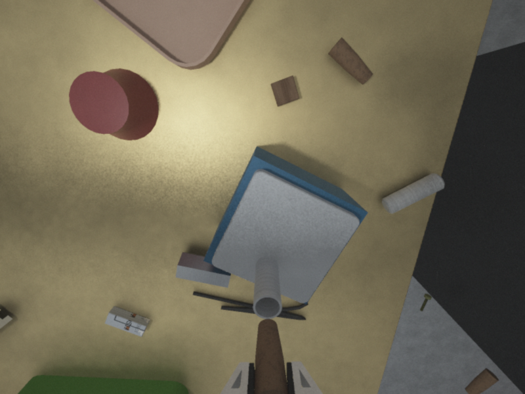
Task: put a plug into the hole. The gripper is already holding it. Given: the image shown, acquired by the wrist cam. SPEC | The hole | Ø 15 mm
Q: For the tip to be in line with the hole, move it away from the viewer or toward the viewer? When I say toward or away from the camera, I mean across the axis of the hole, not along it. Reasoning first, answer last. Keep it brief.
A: Tip at (267, 326), hole at (267, 307)
Gap along the axis ≈ 10.0 mm
Pushed straight in, it lands at (267, 313)
Its miss has a component of 5.8 px away from the viewer
Scale that way ≈ 1.33 px/mm
Offset = 5.8 / 1.33 = 4.4 mm
=> Toward
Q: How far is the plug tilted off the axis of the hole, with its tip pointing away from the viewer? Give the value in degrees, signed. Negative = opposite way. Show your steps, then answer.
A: Tip at (267, 326)
30 mm back along its center line: (270, 379)
If it were straight, that would be at (268, 379)
The difference has a component of 0.0 px away from the viewer
At about 1.59 px/mm, that's 0.0 / 1.59 = 0.0 mm
Its rear end leans asin(0.0 / 30) = 0° that way
=> 0
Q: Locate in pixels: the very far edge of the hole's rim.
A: (267, 317)
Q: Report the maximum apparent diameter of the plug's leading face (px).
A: 19
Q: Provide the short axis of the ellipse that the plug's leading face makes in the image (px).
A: 15
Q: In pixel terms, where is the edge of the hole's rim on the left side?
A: (255, 307)
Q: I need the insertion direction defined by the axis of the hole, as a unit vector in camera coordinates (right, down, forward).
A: [0.01, -0.31, 0.95]
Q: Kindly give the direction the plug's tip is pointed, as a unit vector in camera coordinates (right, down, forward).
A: [-0.02, -0.31, 0.95]
